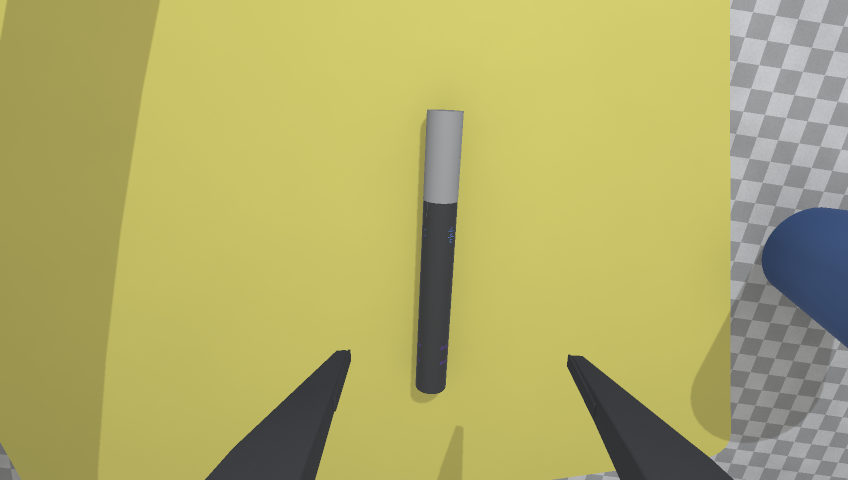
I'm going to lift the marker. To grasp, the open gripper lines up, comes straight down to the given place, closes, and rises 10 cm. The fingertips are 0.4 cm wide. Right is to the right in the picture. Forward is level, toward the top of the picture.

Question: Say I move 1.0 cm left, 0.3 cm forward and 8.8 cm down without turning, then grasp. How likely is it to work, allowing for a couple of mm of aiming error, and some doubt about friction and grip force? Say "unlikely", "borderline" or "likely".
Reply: likely
